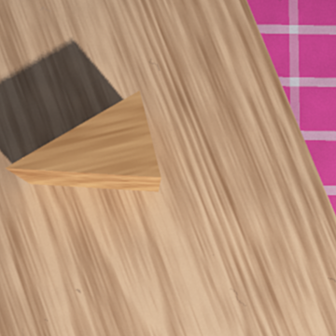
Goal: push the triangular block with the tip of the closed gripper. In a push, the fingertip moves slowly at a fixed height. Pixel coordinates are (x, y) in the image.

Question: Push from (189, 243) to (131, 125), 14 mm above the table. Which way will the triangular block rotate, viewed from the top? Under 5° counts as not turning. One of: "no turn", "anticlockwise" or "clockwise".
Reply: anticlockwise
